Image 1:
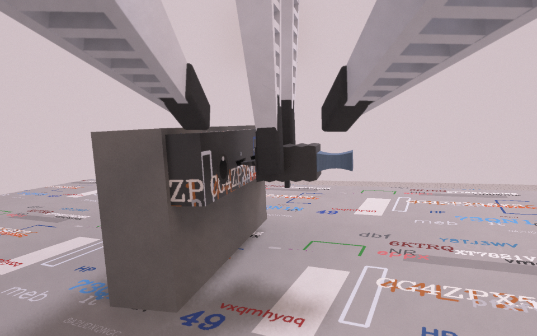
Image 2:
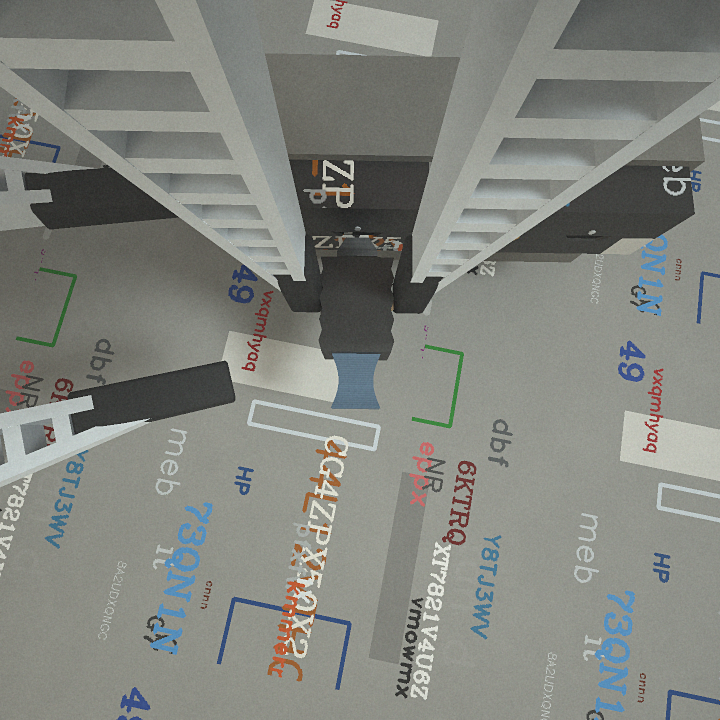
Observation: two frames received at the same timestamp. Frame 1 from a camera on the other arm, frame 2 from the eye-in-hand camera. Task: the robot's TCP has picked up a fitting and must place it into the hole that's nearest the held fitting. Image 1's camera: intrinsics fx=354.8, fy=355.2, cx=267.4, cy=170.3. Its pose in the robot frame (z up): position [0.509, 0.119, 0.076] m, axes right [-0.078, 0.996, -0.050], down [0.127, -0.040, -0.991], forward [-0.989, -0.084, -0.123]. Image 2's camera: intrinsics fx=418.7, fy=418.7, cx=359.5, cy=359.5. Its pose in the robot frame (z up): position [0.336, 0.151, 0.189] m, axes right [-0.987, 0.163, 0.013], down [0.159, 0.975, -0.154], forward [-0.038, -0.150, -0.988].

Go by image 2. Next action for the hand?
It's lined up and straight, so push it straight in.
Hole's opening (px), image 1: [240, 162]
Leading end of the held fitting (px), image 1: [243, 162]
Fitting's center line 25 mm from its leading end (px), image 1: [289, 161]
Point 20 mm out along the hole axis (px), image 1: [277, 162]
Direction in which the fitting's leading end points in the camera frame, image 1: [-0.97, 0.02, 0.25]
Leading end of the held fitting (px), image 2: [357, 238]
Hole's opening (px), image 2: [357, 234]
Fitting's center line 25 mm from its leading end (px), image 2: [356, 311]
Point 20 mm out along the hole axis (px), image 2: [356, 292]
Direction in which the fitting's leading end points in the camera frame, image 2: [0.01, -0.99, 0.15]
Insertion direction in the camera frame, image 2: [0.01, -0.99, 0.15]
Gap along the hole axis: 1 mm
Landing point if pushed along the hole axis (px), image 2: [357, 234]
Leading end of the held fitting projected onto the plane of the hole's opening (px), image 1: [240, 162]
